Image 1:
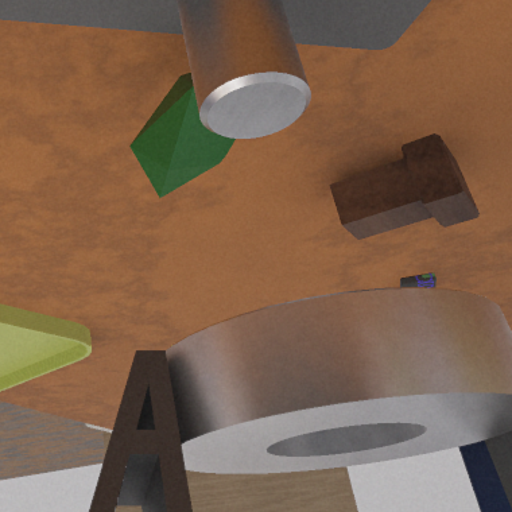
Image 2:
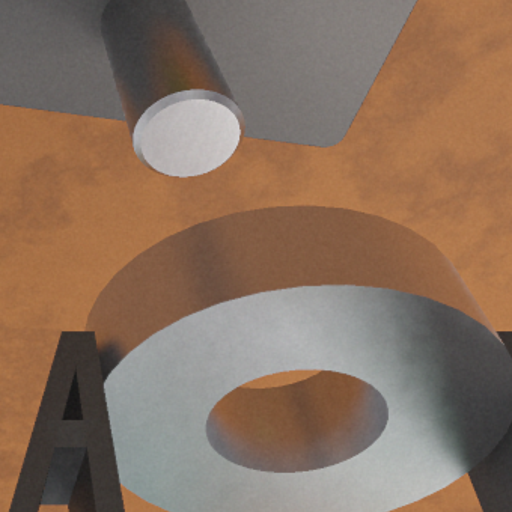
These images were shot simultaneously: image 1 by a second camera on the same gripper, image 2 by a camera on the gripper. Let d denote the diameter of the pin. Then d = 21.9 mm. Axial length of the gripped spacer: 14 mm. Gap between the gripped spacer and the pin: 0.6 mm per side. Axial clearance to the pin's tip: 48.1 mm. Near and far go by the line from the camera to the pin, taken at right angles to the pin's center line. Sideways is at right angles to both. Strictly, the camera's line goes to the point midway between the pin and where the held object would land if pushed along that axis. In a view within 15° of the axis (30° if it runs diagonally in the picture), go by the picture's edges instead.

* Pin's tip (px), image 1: (255, 112)
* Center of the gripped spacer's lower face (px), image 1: (317, 351)
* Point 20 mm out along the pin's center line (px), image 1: (278, 199)
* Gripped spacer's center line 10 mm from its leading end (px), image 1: (337, 416)
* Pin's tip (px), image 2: (190, 139)
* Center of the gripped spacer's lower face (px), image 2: (266, 339)
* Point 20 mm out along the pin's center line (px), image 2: (216, 208)
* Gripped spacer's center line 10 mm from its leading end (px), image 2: (287, 400)
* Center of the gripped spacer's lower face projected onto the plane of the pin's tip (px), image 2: (189, 140)
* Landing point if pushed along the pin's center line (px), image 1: (256, 111)
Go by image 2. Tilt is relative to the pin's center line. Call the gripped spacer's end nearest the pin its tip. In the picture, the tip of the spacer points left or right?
right
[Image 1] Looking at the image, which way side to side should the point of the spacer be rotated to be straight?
Right
